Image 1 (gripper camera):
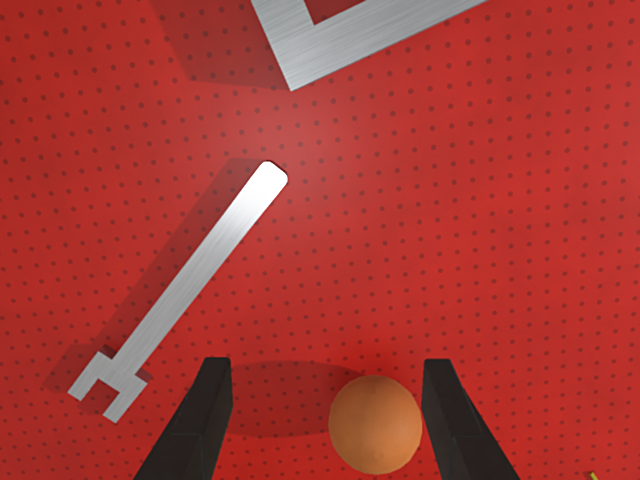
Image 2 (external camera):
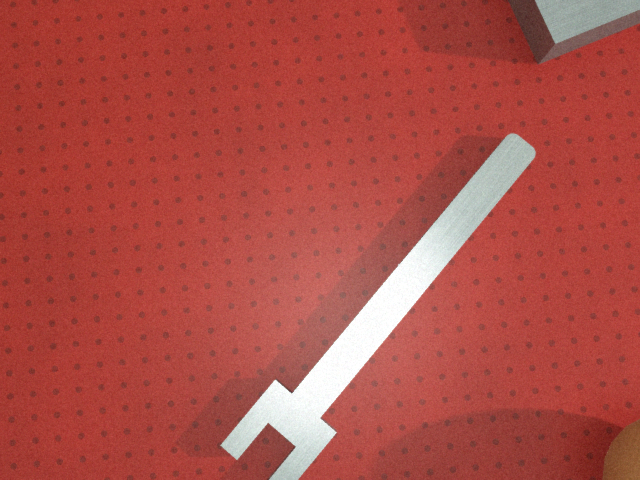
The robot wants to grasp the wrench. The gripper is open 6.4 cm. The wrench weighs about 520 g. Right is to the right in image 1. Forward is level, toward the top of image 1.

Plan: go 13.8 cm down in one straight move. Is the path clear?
Yes
